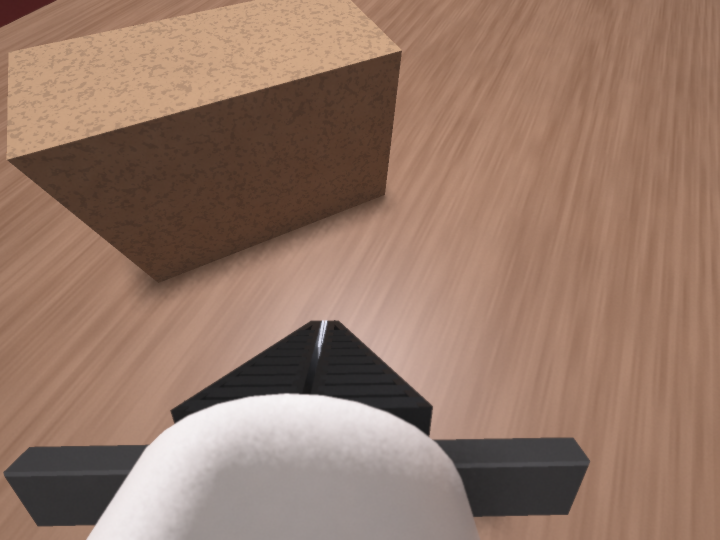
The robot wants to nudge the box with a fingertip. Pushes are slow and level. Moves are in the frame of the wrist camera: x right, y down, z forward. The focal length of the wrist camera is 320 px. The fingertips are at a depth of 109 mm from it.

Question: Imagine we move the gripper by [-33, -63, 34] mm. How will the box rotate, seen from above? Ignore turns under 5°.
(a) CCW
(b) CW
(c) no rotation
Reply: c
